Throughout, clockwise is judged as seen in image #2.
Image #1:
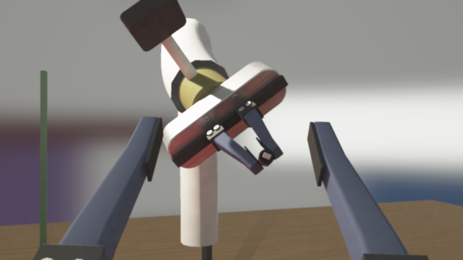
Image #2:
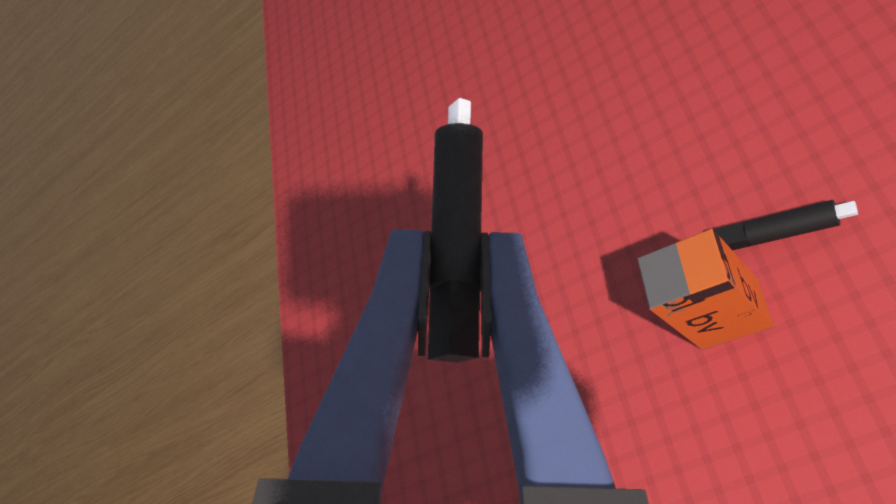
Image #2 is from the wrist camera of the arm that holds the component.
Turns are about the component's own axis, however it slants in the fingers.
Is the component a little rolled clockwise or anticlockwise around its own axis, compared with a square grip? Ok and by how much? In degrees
Clockwise, 29°
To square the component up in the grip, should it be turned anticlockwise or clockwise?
Anticlockwise
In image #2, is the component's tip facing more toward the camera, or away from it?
Away
